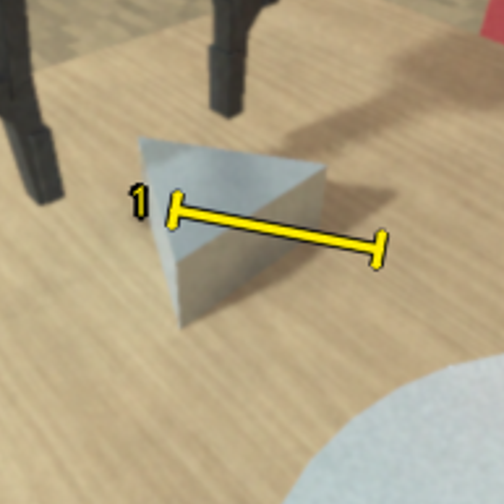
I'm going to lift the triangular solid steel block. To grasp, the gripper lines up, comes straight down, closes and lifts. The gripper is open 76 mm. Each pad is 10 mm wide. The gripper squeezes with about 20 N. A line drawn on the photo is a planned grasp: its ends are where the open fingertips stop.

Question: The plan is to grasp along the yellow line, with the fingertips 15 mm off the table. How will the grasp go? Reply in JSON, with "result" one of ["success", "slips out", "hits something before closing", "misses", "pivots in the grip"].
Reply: {"result": "hits something before closing"}
